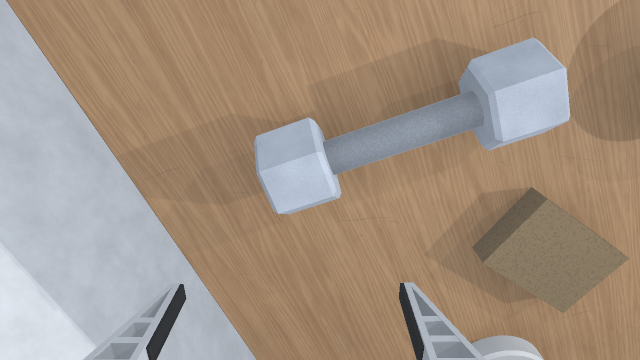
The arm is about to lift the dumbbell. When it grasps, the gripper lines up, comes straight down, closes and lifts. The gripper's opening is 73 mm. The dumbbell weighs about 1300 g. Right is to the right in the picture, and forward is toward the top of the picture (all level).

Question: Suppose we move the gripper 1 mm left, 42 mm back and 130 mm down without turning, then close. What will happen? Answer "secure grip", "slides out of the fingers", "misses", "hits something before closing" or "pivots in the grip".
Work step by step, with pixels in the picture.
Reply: Open fingertips: (254, 214) and (356, 213)
Their height above the table: 30 mm
Way in: clear.
The fingers overlap it by 4 mm from their tips.
They meet a corner or a slope.
That's too steep for friction to hold.
Answer: slides out of the fingers
